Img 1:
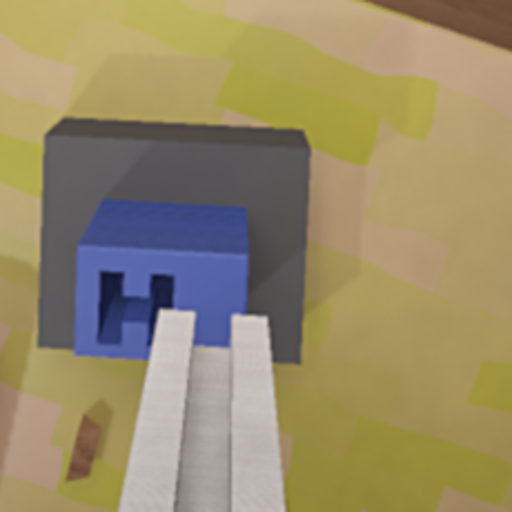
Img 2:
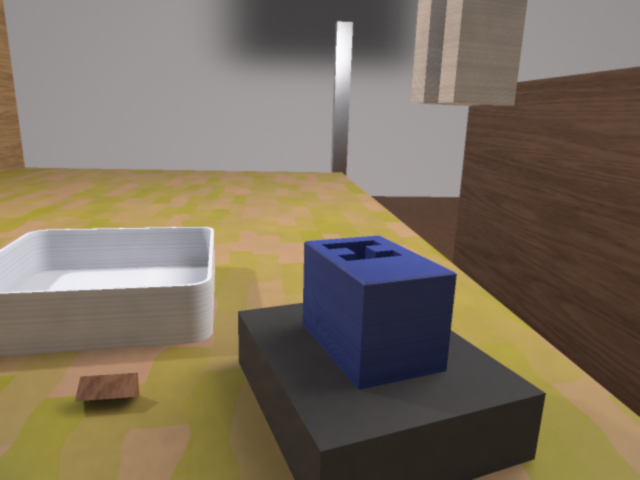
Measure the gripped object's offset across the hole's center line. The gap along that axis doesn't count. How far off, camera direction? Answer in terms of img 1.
33.0 mm too close to the camera.
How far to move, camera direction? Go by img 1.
33.0 mm away from the camera.
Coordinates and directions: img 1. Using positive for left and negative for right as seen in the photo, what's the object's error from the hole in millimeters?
-29.3 mm
